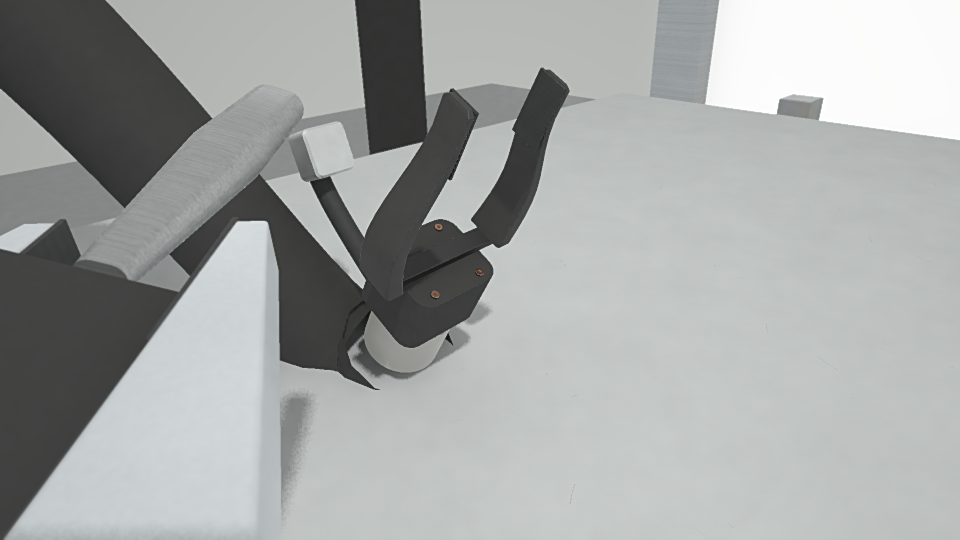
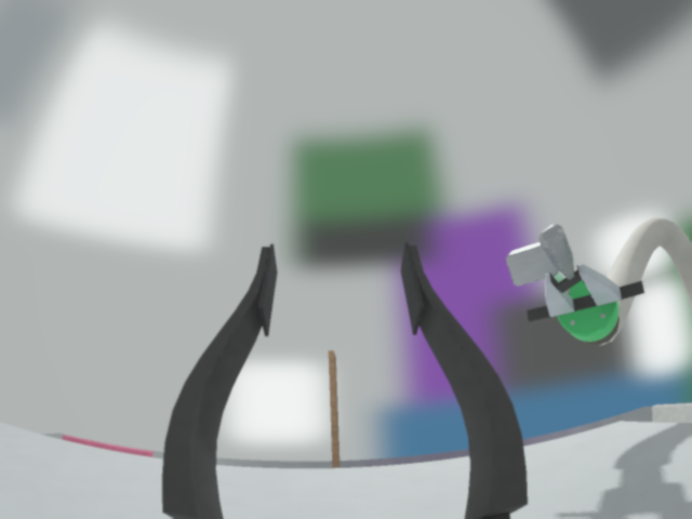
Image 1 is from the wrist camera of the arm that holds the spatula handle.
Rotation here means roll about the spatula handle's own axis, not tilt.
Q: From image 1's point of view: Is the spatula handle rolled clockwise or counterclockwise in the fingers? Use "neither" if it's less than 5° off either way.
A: clockwise
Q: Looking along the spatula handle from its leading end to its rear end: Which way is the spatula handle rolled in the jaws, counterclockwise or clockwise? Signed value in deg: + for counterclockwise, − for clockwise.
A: 20
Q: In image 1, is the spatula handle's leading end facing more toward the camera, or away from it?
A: away
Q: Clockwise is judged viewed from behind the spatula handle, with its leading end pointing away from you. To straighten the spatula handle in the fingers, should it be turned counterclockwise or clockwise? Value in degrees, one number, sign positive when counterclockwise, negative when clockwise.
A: 20
